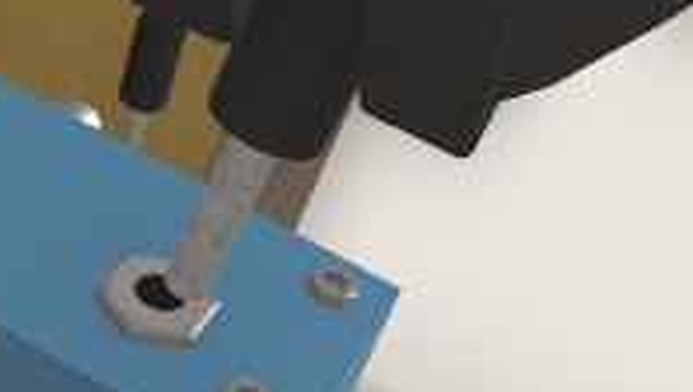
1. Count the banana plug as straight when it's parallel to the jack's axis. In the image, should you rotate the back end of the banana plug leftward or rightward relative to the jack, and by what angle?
Leftward, 6°
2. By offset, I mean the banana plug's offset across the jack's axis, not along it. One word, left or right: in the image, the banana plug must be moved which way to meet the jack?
left
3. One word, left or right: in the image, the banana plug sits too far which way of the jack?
right
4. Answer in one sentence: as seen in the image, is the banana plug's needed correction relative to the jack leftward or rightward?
Its needed correction is leftward.
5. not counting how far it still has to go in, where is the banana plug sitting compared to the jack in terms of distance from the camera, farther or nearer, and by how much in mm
nearer, 1.4 mm
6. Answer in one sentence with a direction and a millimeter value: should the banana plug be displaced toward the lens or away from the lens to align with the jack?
It should be displaced 1.4 mm away from the lens.
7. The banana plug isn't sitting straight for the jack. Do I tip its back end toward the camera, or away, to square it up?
Toward
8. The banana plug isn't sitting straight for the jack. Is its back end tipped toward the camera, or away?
Away
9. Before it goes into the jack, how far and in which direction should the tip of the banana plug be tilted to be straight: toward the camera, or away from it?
4° away from the camera
